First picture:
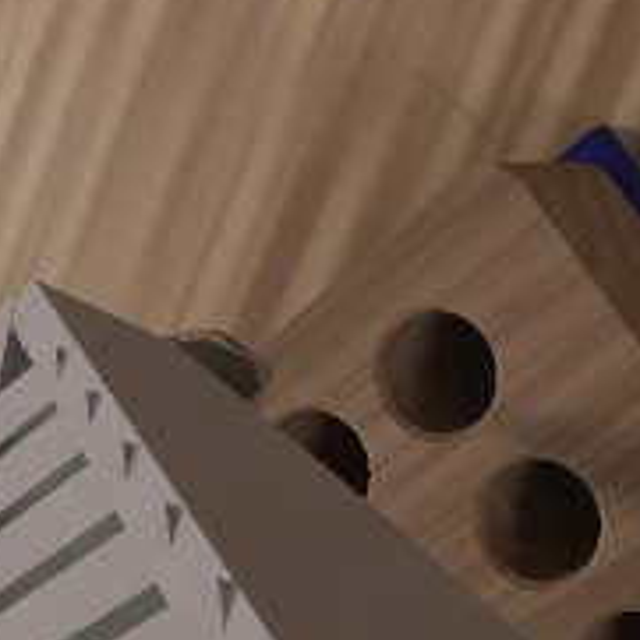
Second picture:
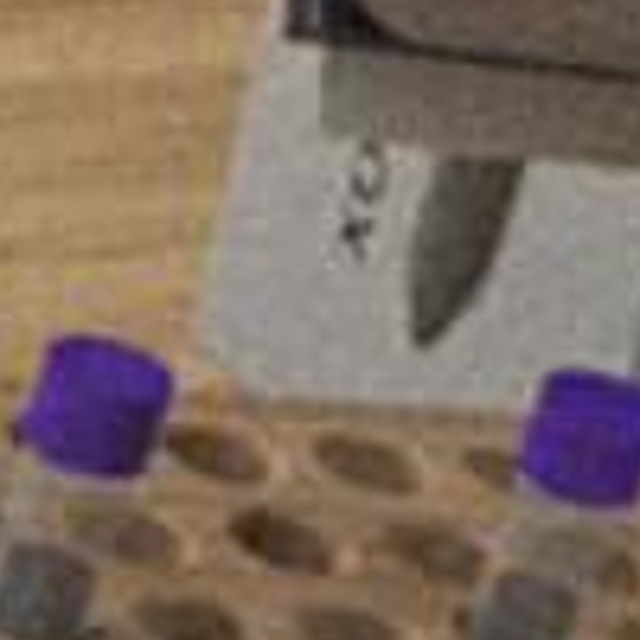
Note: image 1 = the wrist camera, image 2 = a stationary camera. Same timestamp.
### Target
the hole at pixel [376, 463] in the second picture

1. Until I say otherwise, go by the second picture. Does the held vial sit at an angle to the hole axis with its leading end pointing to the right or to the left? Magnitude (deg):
right, 1 degree
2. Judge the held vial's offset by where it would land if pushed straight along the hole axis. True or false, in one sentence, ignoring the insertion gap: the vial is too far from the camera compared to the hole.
True, it is too far from the camera.
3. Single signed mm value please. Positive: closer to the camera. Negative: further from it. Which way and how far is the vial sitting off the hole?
-9.7
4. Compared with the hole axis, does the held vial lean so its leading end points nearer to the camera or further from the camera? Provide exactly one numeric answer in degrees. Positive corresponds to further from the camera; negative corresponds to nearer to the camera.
-1
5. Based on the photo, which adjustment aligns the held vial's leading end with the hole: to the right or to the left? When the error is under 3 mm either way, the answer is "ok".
ok
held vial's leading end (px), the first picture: (262, 373)
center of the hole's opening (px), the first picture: (314, 469)
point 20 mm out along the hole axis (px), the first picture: (191, 520)
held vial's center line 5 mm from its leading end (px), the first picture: (230, 380)
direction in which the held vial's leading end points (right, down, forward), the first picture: [0.64, -0.19, 0.74]
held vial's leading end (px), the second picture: (418, 351)
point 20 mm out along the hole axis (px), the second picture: (443, 265)
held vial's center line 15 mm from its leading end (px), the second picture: (467, 200)
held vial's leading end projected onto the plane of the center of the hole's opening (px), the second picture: (394, 422)
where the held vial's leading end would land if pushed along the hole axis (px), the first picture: (305, 361)
